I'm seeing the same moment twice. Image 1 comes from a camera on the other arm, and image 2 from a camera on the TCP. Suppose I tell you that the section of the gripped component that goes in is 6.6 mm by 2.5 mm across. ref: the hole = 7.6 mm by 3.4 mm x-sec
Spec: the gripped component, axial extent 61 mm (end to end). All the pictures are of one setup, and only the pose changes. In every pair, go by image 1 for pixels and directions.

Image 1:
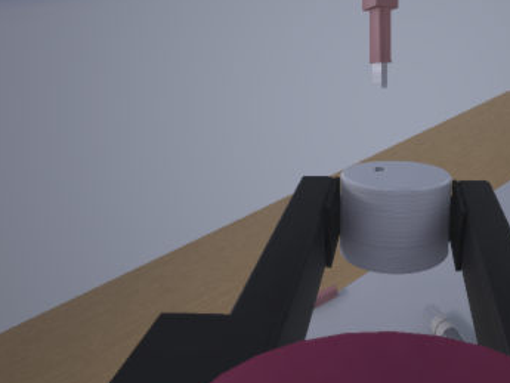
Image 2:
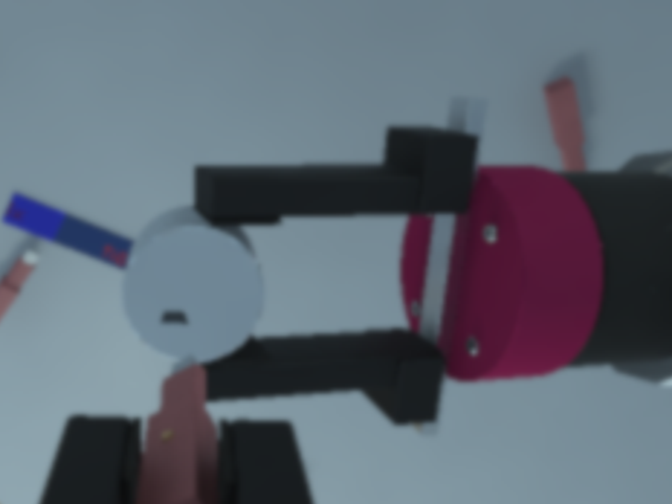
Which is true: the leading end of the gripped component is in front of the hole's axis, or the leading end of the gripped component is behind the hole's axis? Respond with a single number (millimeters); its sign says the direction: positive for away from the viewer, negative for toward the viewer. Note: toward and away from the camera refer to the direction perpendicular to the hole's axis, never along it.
-3

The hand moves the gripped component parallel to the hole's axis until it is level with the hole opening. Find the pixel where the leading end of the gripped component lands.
(378, 170)

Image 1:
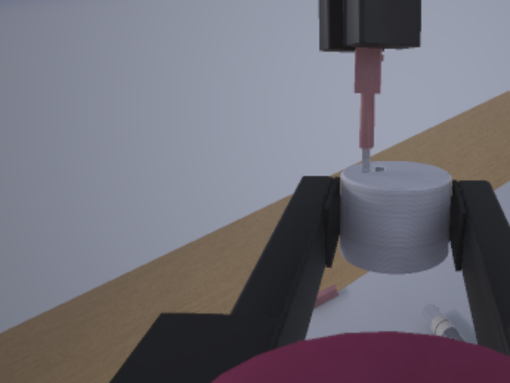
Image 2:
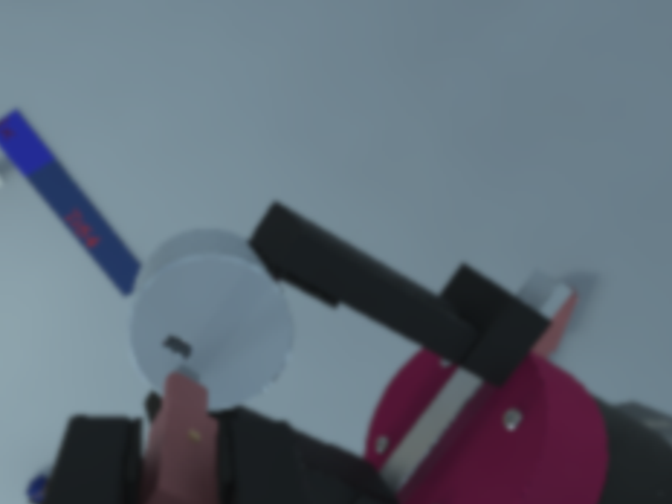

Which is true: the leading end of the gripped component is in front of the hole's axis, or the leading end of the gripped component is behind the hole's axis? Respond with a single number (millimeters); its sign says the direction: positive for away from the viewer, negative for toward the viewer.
-5

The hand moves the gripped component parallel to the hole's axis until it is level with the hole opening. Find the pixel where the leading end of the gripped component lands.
(366, 171)

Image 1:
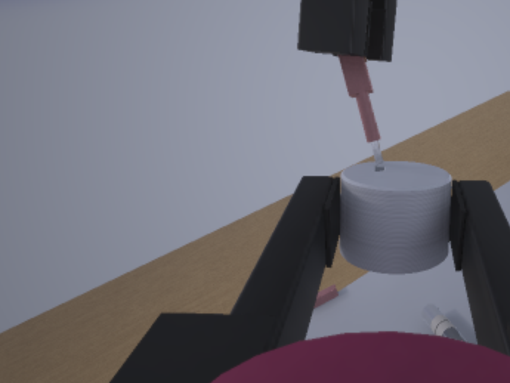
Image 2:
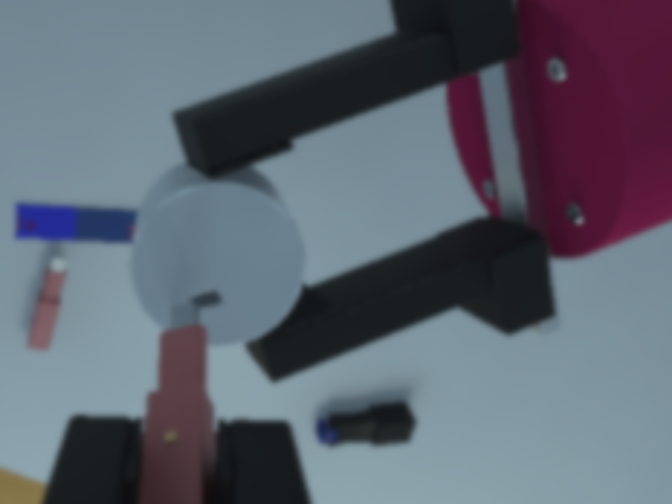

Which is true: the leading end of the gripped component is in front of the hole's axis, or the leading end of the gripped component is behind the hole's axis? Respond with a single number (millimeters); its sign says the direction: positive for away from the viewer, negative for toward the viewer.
5

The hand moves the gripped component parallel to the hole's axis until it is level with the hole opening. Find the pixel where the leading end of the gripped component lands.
(380, 165)

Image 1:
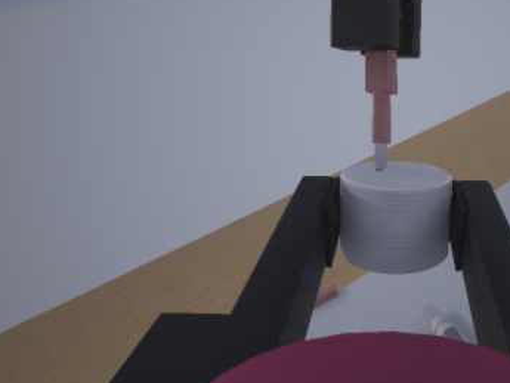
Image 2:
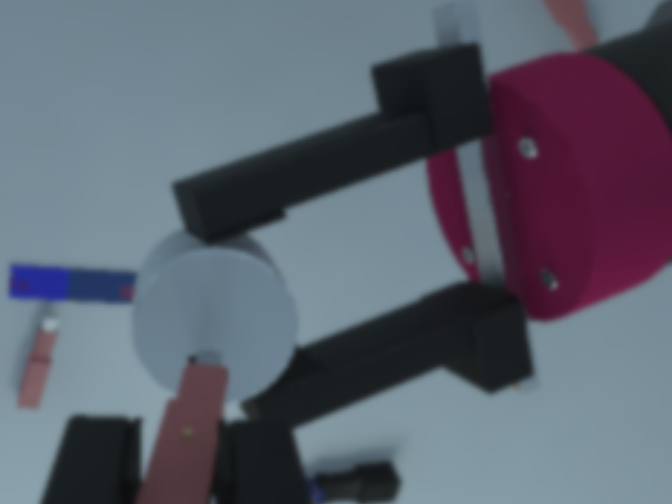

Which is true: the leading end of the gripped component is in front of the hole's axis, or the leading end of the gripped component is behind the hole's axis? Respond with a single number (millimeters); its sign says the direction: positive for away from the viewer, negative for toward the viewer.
-2

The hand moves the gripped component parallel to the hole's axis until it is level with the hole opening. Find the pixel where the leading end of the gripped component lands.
(381, 170)
